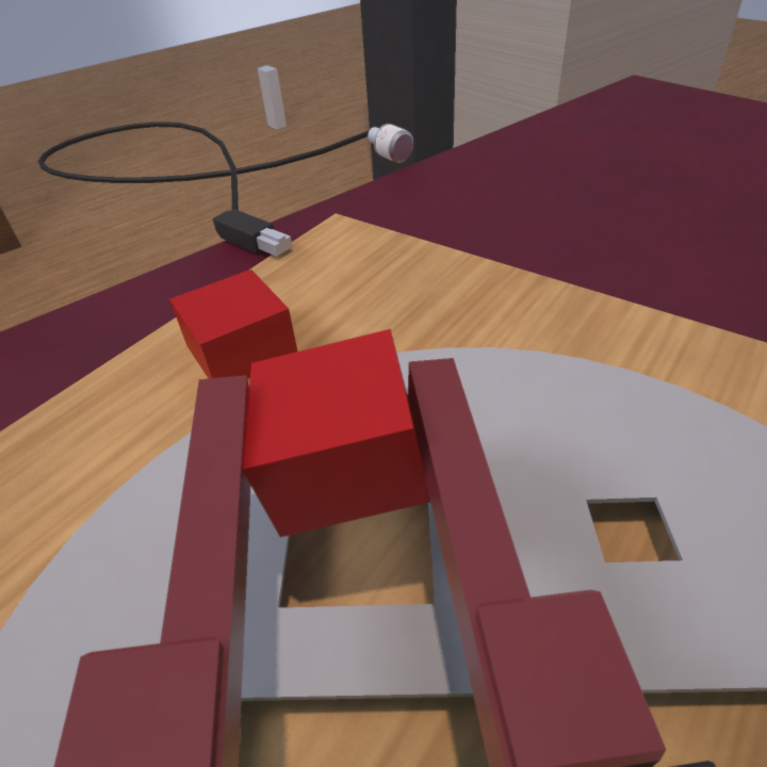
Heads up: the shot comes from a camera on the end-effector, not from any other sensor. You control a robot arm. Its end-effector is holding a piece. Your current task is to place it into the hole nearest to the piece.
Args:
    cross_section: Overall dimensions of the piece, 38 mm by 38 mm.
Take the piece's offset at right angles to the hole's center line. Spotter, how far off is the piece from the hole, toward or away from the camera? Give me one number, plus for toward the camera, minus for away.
-5 mm
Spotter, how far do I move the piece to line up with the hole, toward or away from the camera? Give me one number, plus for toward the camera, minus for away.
+5 mm
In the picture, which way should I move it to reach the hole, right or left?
left
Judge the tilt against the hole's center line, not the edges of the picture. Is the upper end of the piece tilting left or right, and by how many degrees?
Left, 8 degrees
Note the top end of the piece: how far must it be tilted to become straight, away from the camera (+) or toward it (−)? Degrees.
-4°
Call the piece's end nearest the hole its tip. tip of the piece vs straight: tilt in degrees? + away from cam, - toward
-4°
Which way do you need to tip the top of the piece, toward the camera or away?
toward
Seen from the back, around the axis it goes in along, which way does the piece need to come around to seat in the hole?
Clockwise
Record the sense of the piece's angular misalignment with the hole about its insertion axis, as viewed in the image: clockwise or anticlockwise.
anticlockwise
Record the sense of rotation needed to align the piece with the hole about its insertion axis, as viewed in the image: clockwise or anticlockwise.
clockwise
